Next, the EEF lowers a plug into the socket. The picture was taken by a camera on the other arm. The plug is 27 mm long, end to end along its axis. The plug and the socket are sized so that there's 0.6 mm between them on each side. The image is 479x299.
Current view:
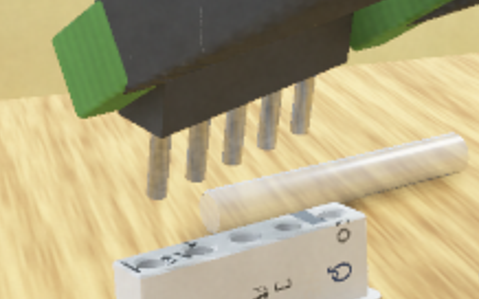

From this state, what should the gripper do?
Swing the plug's rear end 8° to the left and 13° further from the camera, pivoting on its leading end. Roll it 14° clockwise, as seen from its rear end. Shift the plug 1.4 mm to the right and 10.2 mm nearer to the camera. Then push it straight in.

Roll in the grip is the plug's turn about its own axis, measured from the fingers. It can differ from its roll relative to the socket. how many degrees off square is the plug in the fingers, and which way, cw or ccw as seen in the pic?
12° ccw

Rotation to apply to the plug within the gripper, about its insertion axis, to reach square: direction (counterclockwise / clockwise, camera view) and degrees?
clockwise, 12°

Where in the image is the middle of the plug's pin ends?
[231, 161]

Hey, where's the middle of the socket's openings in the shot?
[244, 236]

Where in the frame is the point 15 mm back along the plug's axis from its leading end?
[240, 75]

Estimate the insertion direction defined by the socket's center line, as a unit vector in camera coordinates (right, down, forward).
[0.03, 0.96, 0.29]

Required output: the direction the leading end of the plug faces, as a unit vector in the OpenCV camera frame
[-0.13, 0.87, 0.48]

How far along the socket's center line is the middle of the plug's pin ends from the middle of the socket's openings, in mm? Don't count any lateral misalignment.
8.9 mm

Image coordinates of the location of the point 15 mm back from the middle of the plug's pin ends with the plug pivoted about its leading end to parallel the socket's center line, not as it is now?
[226, 67]

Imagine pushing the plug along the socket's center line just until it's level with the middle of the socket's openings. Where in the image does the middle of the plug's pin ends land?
[234, 214]
